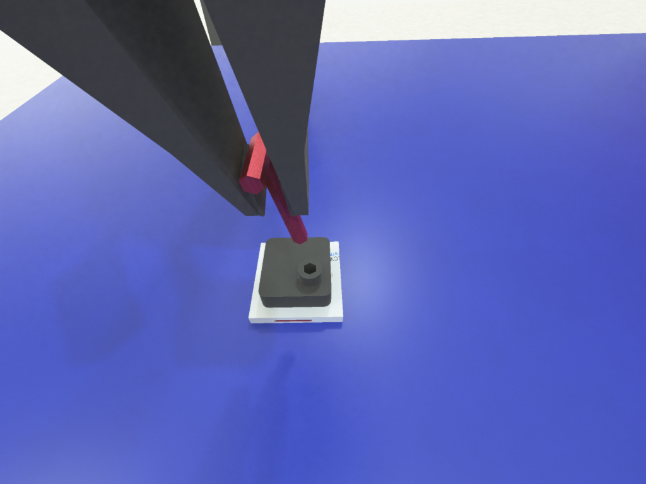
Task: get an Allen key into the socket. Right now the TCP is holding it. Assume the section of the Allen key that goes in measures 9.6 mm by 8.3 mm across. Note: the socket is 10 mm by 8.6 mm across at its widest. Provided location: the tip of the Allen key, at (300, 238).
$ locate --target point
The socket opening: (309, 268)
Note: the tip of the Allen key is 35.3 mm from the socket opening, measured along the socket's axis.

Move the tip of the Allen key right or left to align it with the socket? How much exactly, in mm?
right, 4 mm

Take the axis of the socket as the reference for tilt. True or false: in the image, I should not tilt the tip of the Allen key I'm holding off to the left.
False

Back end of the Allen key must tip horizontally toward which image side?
Right

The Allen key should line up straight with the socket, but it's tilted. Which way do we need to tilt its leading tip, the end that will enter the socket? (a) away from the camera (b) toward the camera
b

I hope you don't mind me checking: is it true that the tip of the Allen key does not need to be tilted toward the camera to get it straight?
No

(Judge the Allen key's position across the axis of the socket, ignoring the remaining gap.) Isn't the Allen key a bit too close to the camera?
Yes

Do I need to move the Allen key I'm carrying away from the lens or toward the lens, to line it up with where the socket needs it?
I need to move it away from the lens.
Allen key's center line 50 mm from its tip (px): (272, 174)
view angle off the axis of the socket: 36°
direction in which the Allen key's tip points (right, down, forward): [0.21, 0.58, 0.79]
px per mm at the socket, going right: 1.4
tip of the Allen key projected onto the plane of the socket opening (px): (304, 272)
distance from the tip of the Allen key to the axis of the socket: 5 mm
